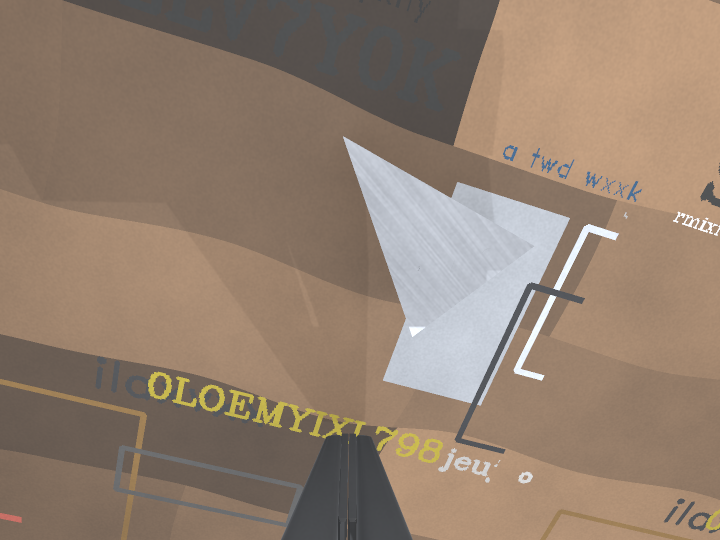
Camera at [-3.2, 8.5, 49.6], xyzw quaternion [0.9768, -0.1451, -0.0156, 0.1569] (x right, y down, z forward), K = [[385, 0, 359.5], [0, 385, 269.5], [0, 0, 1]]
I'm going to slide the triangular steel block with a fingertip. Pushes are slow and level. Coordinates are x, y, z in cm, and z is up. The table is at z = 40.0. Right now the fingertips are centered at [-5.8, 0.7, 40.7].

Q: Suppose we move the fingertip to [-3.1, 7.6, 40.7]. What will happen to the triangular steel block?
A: It slides, and turns clockwise by about 15° (seen from above).
